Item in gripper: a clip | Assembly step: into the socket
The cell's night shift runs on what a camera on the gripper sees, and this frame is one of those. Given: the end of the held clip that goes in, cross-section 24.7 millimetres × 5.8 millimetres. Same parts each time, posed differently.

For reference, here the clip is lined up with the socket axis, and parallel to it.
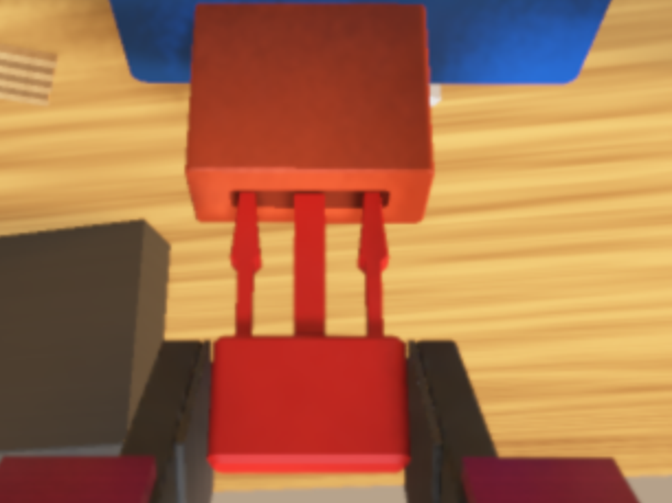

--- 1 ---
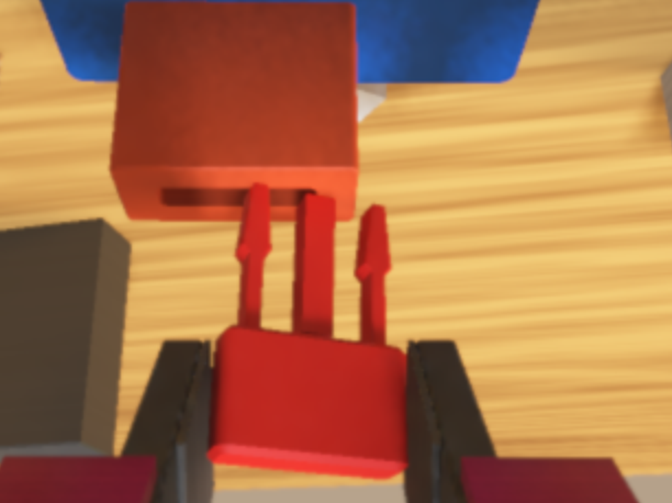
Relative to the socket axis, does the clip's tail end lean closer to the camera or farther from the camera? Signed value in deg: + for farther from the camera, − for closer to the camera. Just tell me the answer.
-1

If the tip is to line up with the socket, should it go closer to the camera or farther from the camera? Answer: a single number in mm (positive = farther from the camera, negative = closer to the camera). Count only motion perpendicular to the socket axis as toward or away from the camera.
-0.1

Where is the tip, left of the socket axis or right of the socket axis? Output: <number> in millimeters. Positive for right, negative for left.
+12.6

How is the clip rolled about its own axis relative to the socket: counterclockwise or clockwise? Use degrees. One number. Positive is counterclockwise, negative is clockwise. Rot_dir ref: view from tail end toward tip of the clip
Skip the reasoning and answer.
-18

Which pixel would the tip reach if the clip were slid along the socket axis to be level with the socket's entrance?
(315, 198)

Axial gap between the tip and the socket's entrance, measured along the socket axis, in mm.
0.5 mm

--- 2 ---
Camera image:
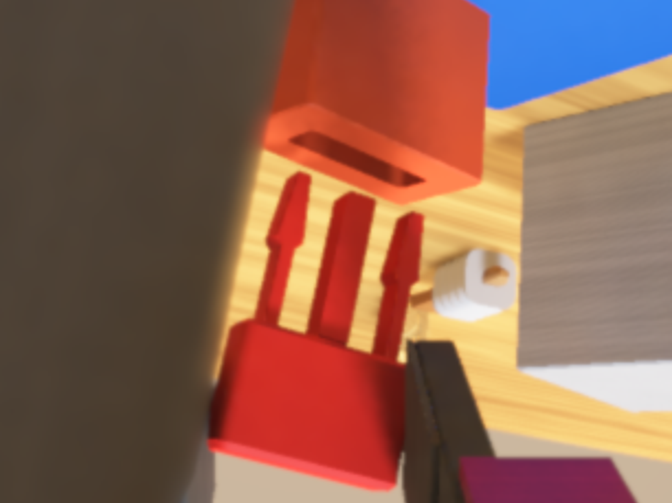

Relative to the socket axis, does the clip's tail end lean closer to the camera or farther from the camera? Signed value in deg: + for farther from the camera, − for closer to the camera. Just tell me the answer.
-1

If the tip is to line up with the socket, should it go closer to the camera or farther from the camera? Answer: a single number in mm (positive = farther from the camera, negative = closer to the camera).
-0.1

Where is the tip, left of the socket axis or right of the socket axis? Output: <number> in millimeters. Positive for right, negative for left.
-0.1

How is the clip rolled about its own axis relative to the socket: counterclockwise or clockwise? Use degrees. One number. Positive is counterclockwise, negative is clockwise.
+18

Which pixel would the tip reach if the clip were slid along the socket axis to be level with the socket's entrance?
(359, 161)

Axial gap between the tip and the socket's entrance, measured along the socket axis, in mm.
6.1 mm

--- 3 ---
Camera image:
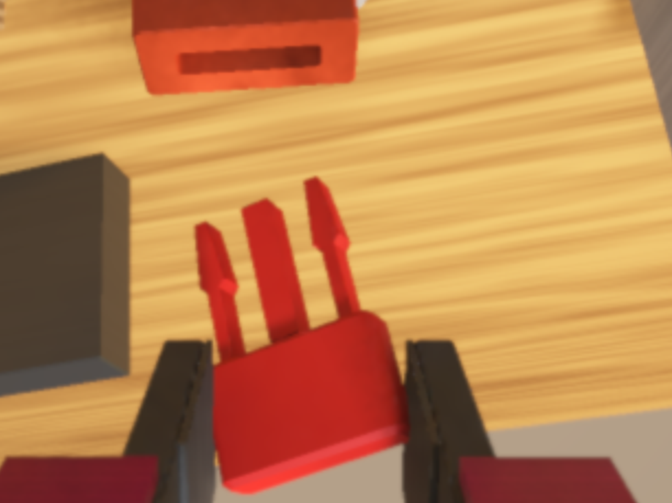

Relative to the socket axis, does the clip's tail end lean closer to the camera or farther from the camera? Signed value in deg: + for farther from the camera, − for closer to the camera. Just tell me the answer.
-1

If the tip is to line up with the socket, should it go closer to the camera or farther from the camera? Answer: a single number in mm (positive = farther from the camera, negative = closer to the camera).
+1.9

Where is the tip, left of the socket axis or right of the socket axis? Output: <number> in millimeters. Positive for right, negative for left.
+0.5

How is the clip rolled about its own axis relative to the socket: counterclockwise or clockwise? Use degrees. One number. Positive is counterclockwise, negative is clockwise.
+23

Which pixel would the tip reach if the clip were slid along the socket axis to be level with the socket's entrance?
(251, 53)

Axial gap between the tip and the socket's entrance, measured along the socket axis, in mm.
30.0 mm

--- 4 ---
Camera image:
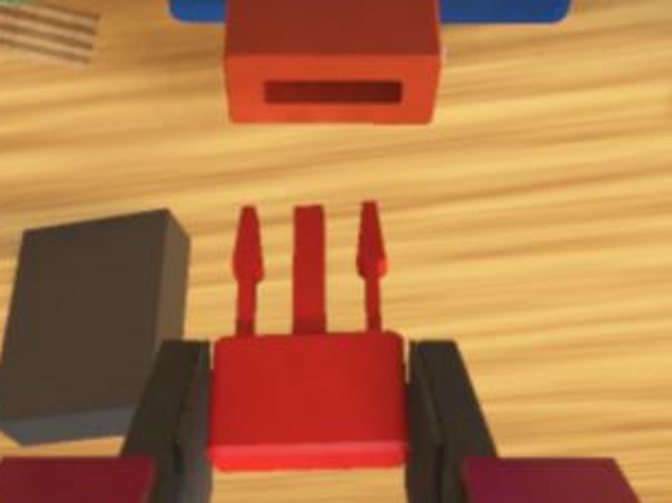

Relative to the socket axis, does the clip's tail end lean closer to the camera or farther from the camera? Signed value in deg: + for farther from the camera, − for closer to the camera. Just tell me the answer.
-1

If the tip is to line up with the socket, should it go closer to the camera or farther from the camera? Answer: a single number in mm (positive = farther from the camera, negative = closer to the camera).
+1.4

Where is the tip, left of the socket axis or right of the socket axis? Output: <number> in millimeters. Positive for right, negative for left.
-3.9

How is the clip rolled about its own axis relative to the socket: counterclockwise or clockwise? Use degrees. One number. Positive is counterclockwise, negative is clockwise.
+5

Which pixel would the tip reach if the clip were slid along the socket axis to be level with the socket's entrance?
(310, 87)

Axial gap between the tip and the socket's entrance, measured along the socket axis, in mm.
26.9 mm

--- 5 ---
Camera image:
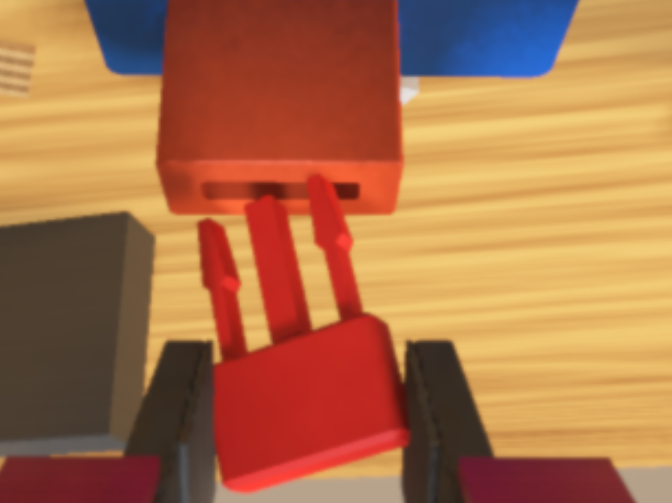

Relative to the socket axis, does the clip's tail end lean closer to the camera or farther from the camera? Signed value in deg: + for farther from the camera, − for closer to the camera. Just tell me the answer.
-1

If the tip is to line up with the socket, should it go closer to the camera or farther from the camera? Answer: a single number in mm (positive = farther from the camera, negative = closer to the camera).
+0.3

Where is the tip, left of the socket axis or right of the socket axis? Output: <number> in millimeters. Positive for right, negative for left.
-2.6

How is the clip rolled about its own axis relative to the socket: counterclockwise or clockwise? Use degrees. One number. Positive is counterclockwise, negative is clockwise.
+24

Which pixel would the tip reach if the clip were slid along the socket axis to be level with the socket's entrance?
(264, 190)

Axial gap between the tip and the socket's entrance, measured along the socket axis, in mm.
2.5 mm

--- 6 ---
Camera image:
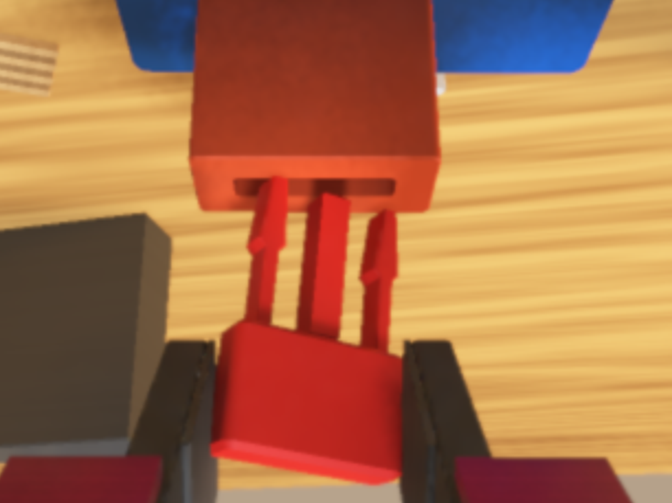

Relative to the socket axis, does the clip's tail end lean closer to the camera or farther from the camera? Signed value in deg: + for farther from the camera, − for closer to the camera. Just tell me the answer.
0

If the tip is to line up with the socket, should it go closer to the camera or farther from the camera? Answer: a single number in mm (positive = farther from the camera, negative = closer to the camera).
-2.5

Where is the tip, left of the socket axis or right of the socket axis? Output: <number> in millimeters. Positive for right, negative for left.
+2.3

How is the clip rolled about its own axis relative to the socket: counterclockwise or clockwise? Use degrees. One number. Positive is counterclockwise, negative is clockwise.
-27

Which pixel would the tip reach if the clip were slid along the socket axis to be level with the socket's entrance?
(329, 194)

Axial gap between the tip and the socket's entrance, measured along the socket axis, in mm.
1.1 mm
